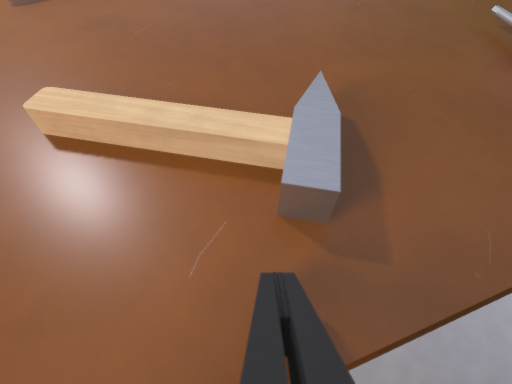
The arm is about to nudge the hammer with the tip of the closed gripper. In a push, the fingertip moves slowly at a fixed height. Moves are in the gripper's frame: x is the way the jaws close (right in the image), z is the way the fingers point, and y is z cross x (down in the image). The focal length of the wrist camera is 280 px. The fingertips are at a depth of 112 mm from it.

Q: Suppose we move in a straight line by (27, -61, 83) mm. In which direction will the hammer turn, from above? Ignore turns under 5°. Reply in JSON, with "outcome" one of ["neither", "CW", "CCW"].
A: {"outcome": "CCW"}

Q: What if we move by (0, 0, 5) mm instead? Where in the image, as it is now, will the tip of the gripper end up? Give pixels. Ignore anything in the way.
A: (275, 281)

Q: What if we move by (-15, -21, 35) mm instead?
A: (241, 211)

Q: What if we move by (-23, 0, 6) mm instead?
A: (220, 279)

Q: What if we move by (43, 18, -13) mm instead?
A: (393, 351)

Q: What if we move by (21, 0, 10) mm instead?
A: (322, 275)
